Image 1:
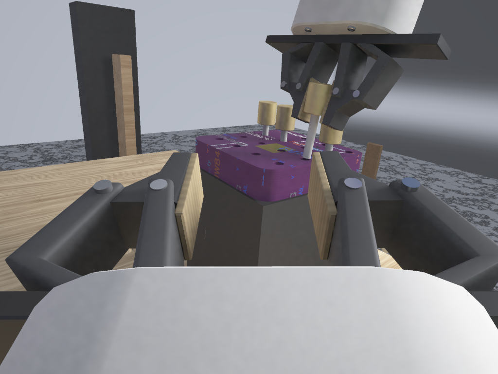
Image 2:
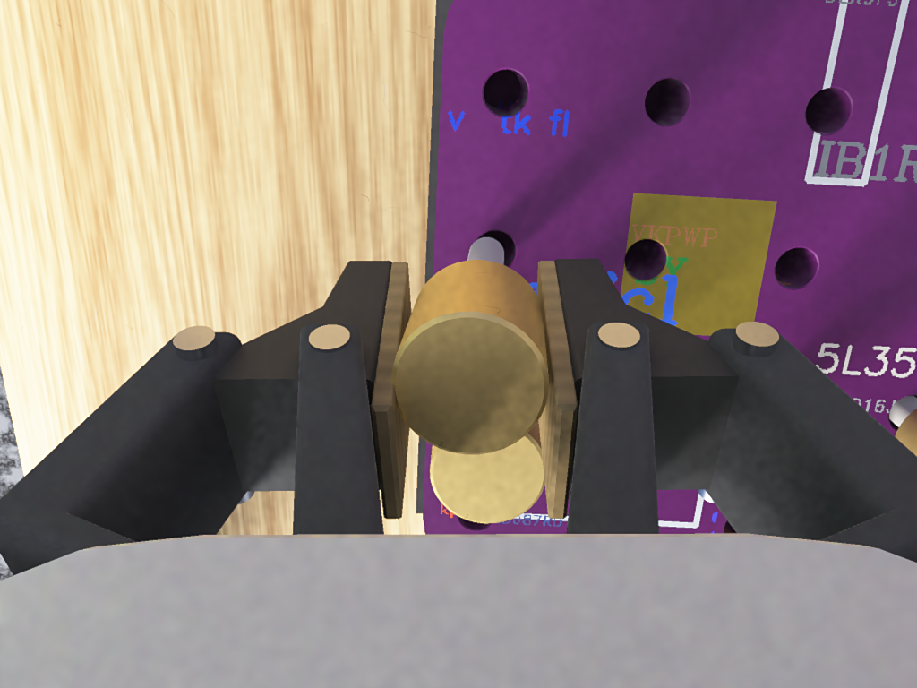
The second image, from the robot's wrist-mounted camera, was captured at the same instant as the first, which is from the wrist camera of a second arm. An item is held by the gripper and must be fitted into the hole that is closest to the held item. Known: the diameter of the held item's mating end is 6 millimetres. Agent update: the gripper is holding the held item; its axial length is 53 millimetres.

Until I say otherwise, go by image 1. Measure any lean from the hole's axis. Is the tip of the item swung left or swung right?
It's swung left.
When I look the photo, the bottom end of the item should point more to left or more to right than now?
right
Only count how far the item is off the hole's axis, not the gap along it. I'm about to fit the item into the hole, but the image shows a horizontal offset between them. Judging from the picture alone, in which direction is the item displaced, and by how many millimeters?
Right, 1 mm.
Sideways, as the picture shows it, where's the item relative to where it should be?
Too far right
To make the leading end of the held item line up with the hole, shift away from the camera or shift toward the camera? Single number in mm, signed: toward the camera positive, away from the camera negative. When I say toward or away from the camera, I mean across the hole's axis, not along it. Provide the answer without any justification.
-1
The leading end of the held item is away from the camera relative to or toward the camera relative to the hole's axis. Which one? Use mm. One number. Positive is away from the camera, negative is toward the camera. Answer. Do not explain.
-1
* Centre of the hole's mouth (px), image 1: (304, 159)
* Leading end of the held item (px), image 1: (306, 157)
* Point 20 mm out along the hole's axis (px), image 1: (308, 132)
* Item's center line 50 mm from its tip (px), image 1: (321, 87)
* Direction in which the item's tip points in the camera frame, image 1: [-0.13, 0.92, 0.37]
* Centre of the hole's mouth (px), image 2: (494, 251)
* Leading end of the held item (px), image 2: (486, 254)
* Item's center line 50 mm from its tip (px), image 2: (470, 377)
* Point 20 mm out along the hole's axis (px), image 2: (498, 282)
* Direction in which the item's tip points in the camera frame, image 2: [0.07, -0.38, 0.92]
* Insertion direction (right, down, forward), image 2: [0.02, -0.34, 0.94]
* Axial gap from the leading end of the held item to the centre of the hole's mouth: 2 mm
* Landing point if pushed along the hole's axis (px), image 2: (486, 252)
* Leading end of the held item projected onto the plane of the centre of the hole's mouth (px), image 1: (306, 159)
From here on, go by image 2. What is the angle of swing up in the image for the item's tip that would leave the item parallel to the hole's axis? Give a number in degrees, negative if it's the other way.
-2
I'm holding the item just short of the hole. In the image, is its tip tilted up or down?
Up
